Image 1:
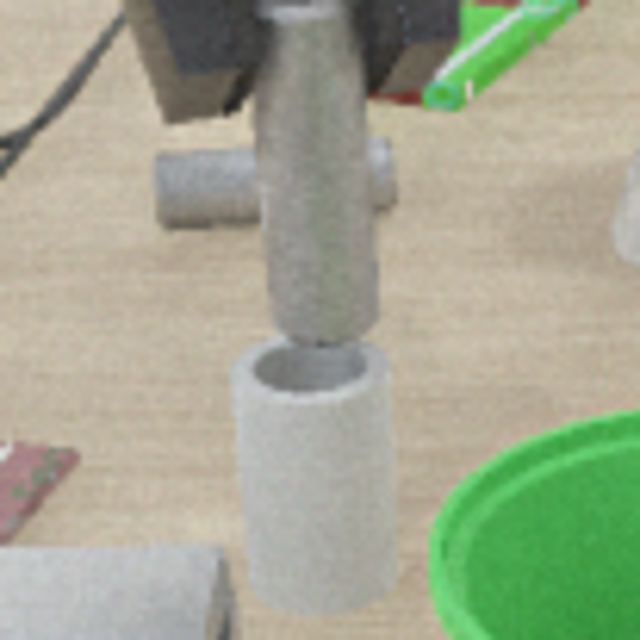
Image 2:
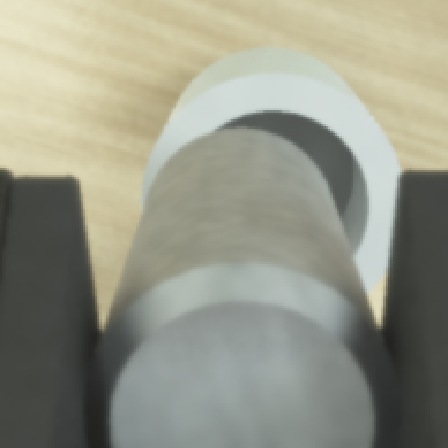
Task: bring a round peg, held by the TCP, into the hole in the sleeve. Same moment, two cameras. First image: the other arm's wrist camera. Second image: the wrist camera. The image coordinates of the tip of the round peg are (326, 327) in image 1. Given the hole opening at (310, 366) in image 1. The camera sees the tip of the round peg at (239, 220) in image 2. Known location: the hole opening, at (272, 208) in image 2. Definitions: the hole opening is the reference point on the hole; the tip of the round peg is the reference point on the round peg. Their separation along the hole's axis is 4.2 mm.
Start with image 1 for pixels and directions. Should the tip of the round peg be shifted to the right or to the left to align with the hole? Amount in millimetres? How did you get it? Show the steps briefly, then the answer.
Tip at (326, 327), hole at (310, 366)
Gap along the axis ≈ 4.2 mm
Pushed straight in, it lands at (329, 363)
Its miss has a component of 19.2 px to the right
Scale that way ≈ 9.61 px/mm
Offset = 19.2 / 9.61 = 2.0 mm
Answer: Left, 2.0 mm
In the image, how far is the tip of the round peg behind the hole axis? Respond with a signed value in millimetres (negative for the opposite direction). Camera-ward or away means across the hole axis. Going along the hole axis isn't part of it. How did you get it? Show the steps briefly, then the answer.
Tip at (326, 327), hole at (310, 366)
Gap along the axis ≈ 4.2 mm
Pushed straight in, it lands at (329, 363)
Its miss has a component of 1.7 px away from the viewer
Scale that way ≈ 4.32 px/mm
Offset = 1.7 / 4.32 = 0.4 mm
Answer: 0.4
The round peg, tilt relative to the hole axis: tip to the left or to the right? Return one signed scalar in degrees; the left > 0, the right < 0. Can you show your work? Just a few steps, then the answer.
Tip at (326, 327)
30 mm back along its center line: (304, 42)
If it were straight, that would be at (309, 44)
The difference has a component of 4.9 px to the left
At about 10.4 px/mm, that's 4.9 / 10.4 = 0.5 mm
Its rear end leans asin(0.5 / 30) = 1° that way, so its tip points to the right
Answer: -1
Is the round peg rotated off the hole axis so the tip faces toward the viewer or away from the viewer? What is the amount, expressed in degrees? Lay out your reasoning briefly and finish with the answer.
If it were straight, the round peg would be seen about 64° from end-on
It's seen about 65° from end-on
Its rear end leans 65 - 64 = 1° away from the viewer, so its tip points toward the viewer
Answer: Toward, 1°
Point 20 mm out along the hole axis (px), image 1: (297, 186)
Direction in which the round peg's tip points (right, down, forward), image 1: [0.05, 0.85, 0.52]
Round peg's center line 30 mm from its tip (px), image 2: (241, 381)
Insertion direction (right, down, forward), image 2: [0.01, -0.31, 0.95]
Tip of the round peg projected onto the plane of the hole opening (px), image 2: (239, 208)
